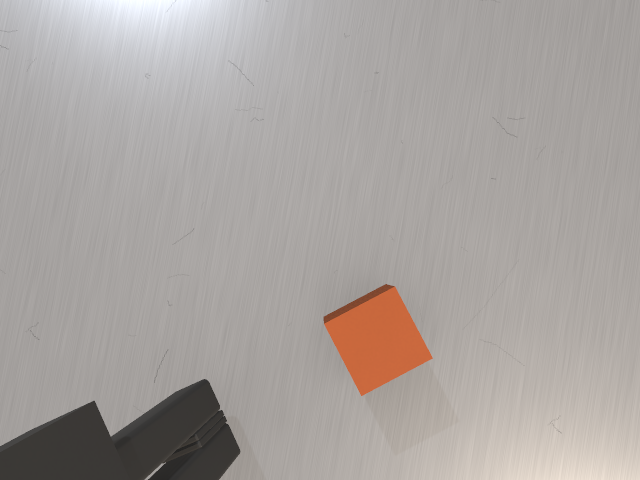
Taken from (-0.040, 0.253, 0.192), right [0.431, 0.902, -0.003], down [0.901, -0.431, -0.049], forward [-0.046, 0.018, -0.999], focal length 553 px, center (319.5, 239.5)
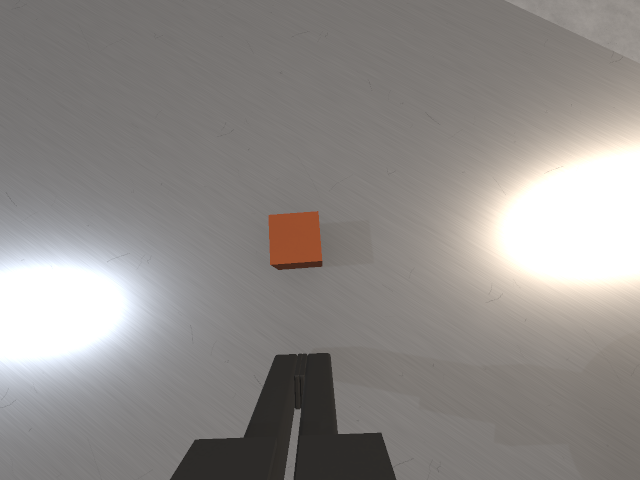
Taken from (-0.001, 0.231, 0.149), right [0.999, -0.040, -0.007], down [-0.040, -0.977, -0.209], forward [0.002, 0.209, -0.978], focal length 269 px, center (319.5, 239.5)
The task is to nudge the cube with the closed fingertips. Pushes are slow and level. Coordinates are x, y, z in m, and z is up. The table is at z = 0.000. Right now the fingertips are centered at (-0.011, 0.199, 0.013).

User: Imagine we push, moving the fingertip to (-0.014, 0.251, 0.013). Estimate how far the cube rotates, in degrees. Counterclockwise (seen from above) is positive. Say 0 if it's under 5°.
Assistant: 0
